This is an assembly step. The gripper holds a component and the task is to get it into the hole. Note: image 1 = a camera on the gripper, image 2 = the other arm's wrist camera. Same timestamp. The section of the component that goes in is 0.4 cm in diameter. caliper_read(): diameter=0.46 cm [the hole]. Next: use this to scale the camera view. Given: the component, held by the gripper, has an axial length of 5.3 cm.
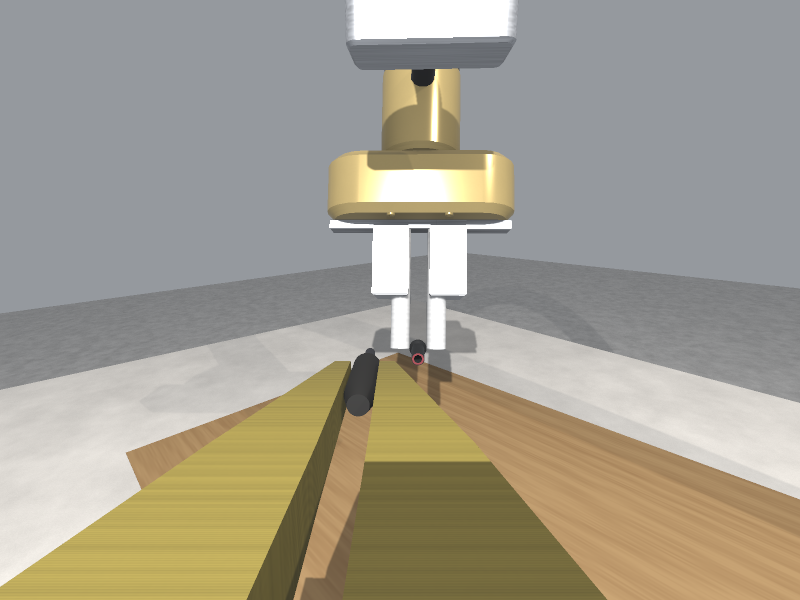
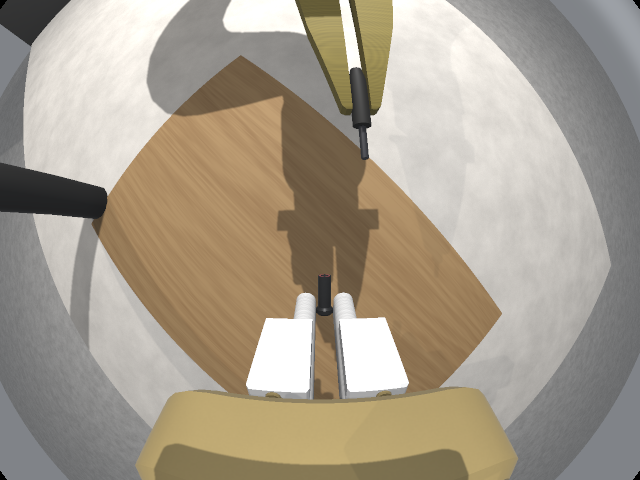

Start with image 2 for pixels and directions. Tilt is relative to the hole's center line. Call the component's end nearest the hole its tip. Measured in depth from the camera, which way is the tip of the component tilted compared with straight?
Away from the camera
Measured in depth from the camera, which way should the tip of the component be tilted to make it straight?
Toward the camera
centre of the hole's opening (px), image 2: (324, 275)
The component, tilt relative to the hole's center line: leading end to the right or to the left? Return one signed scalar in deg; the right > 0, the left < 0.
3
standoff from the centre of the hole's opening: 62.4 mm
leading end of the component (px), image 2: (365, 159)
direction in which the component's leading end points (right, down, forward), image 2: [0.05, 0.99, 0.09]
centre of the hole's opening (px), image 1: (418, 359)
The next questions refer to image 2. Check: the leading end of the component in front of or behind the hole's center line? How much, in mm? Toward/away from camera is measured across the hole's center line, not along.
in front, 20.6 mm
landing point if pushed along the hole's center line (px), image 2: (364, 284)
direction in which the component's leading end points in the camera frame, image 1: [0.00, -0.15, 0.99]
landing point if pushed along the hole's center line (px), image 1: (383, 319)
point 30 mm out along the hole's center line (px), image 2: (324, 224)
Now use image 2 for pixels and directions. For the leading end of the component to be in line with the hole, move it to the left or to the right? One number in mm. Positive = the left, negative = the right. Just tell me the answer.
21.8
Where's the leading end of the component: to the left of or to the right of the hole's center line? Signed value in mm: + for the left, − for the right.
-21.8
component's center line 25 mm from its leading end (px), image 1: (365, 372)
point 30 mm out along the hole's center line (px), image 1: (418, 378)
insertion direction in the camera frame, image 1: [0.05, -0.18, 0.98]
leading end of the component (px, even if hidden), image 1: (370, 352)
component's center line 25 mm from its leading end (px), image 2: (360, 113)
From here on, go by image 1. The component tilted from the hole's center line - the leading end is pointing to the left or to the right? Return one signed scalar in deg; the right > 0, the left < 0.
-3
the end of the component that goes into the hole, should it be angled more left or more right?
right
